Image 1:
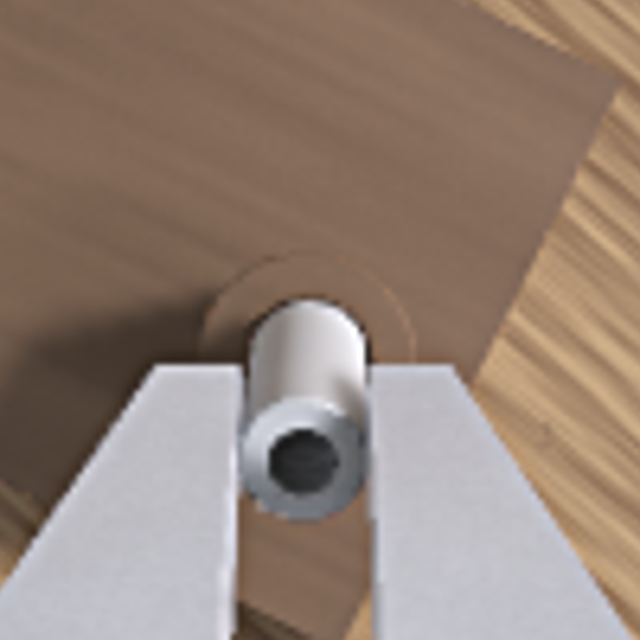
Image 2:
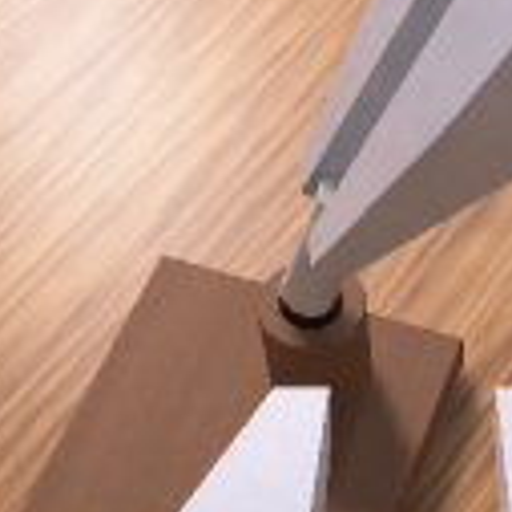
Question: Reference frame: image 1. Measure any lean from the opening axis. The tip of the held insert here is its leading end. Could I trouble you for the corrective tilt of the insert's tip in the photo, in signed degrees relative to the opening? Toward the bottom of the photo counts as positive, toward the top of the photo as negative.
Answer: +19.6°
